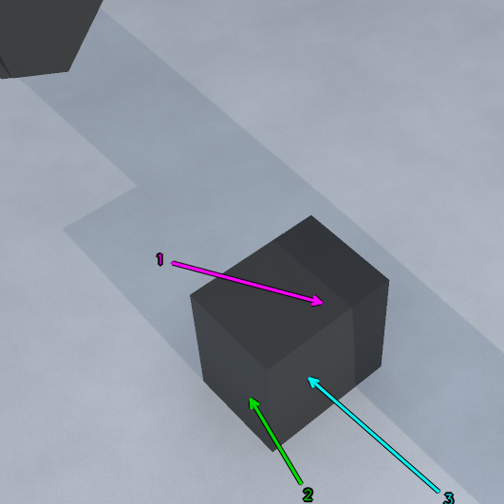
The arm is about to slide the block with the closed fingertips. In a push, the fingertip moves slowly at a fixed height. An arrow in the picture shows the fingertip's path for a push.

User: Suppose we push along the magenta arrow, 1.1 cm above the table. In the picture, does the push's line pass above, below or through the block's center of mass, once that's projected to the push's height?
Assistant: Above it

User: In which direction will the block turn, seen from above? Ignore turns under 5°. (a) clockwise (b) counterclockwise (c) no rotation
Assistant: a
